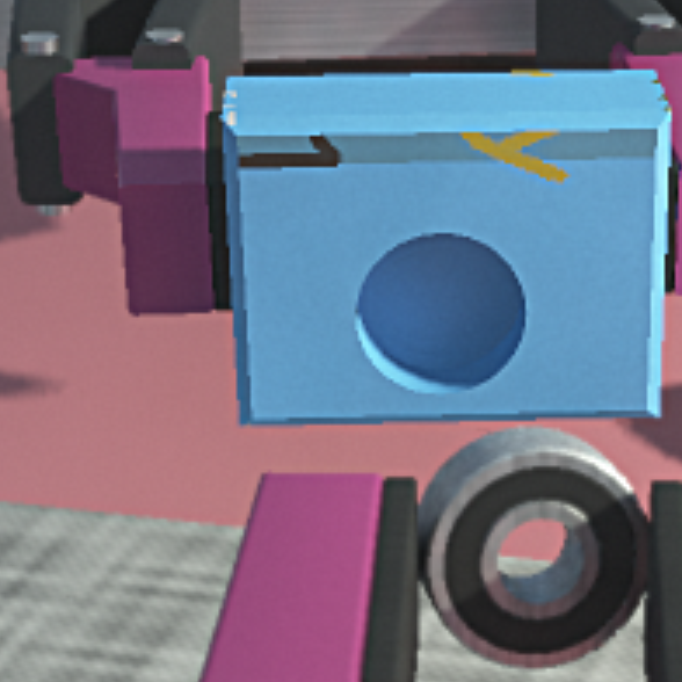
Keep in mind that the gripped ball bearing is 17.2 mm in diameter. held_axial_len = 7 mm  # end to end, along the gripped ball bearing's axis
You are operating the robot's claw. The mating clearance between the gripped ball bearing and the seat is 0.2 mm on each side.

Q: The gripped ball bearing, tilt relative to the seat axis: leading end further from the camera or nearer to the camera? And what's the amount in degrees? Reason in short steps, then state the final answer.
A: Leading end at (523, 535)
10 mm back along its center line: (549, 575)
If it were straight, that would be at (532, 596)
The difference has a component of 18.1 px nearer to the camera
At about 12.2 px/mm, that's 18.1 / 12.2 = 1.5 mm
Its rear end leans asin(1.5 / 10) = 9° that way, so its leading end points further from the camera
So: 9° further
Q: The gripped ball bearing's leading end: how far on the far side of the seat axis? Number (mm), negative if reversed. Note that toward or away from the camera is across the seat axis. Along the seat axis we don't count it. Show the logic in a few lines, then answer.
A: Leading end at (523, 535), seat at (441, 315)
Gap along the axis ≈ 69.0 mm
Pushed straight in, it lands at (477, 234)
Its miss has a component of 75.0 px nearer to the camera
Scale that way ≈ 9.29 px/mm
Offset = 75.0 / 9.29 = 8.1 mm
So: -8.1
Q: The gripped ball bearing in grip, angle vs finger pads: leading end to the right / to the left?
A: Left
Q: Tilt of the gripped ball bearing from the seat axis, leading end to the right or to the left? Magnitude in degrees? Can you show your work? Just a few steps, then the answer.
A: Leading end at (523, 535)
10 mm back along its center line: (549, 575)
If it were straight, that would be at (532, 596)
The difference has a component of 19.7 px to the right
At about 13.79 px/mm, that's 19.7 / 13.79 = 1.4 mm
Its rear end leans asin(1.4 / 10) = 8° that way, so its leading end points to the left
So: 8° left
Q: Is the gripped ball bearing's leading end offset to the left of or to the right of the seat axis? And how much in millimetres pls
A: 4.7 mm right
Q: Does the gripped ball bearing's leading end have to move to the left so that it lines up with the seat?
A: Yes
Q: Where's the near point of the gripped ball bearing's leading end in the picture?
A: (507, 428)
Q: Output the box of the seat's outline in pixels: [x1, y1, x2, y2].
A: [356, 233, 525, 393]
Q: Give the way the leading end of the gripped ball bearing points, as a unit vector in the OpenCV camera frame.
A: [-0.17, -0.34, 0.92]
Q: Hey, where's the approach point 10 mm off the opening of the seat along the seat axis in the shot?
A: (445, 351)
